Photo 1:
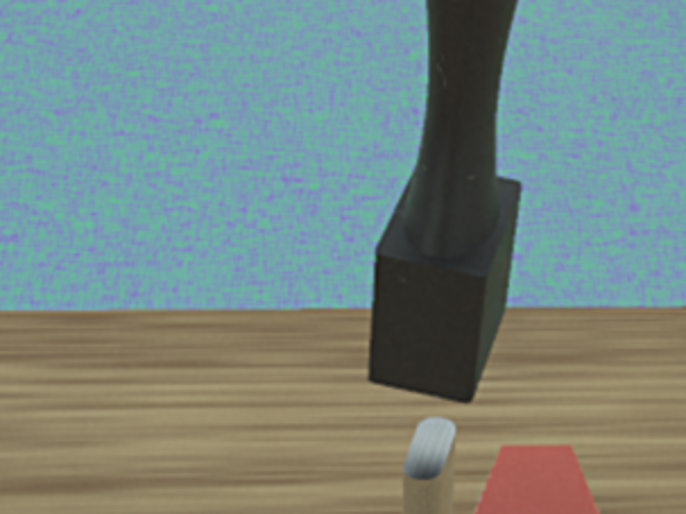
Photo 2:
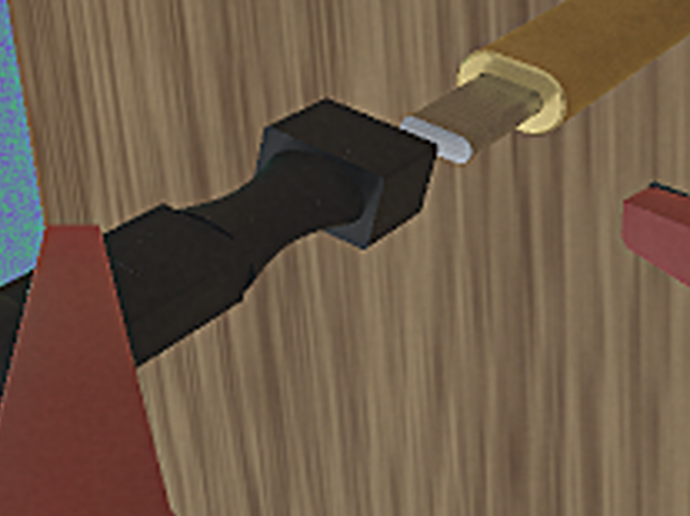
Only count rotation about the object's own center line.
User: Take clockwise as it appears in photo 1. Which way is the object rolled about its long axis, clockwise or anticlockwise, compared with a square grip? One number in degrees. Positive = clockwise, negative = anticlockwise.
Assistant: 4

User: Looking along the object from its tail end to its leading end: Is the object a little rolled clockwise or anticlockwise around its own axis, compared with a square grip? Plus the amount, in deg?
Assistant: Clockwise, 4°
